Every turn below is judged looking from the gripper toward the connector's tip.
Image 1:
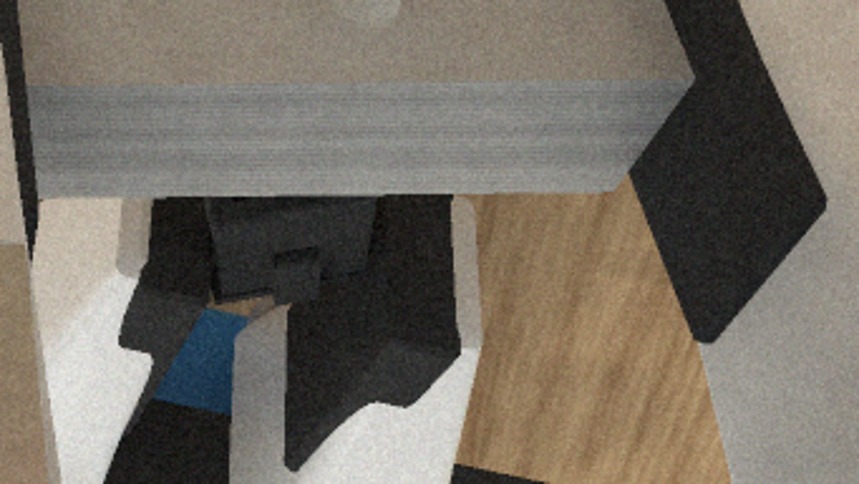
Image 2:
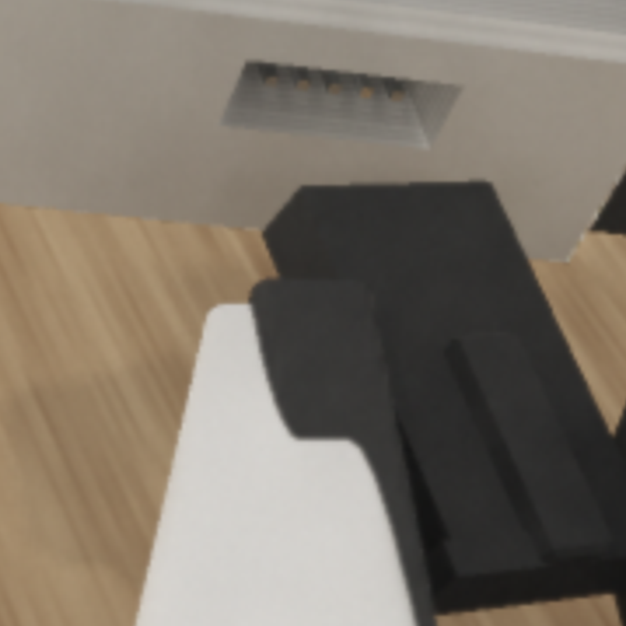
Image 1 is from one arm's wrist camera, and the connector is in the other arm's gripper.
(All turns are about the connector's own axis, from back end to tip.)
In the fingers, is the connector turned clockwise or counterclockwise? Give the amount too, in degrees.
clockwise, 19.0°
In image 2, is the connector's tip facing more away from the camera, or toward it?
away
